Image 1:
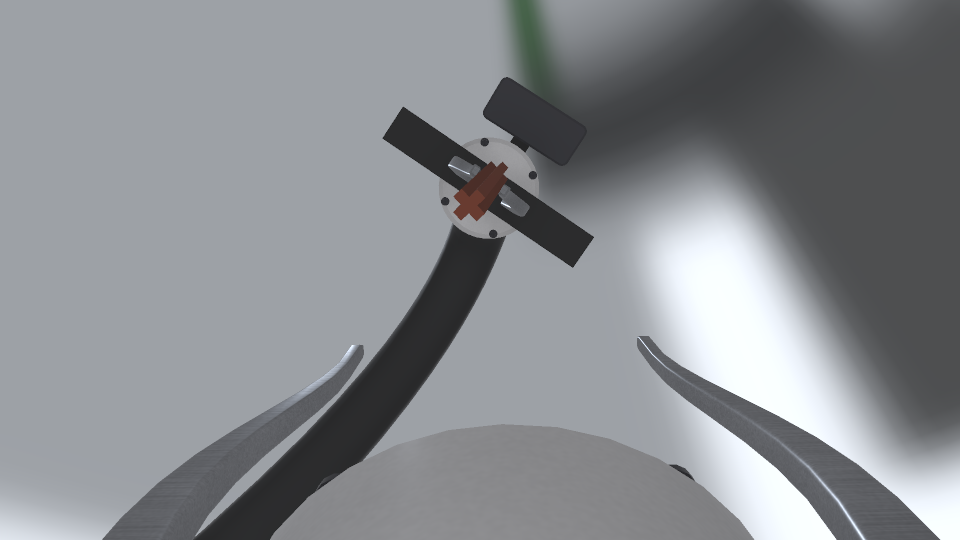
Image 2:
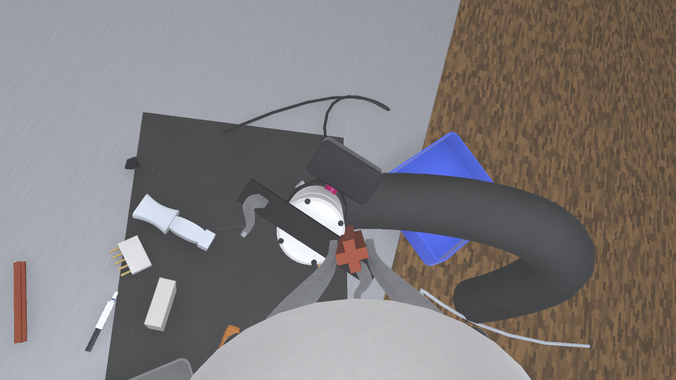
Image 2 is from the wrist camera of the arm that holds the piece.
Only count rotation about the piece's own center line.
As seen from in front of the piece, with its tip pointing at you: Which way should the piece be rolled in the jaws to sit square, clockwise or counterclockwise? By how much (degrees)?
counterclockwise, 13.0°
